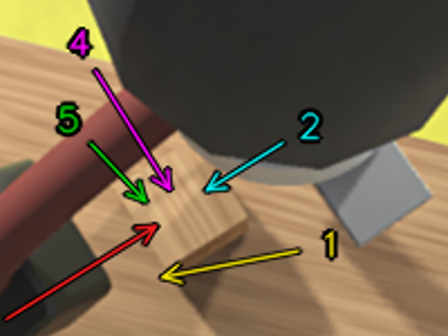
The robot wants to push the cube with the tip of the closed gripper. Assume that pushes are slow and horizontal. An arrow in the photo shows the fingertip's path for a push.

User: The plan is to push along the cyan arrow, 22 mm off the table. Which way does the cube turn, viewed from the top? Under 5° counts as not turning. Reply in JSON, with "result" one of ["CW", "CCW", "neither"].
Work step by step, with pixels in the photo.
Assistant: The push goes from (282, 142) to (207, 189).
In the photo, it goes mostly left.
The center of mass is at (183, 209). Projected to the push's height, it's at (182, 205).
The push's line passes through the center of mass.
Pushing left, through the center of mass, slides it with almost no turn.
Answer: {"result": "neither"}
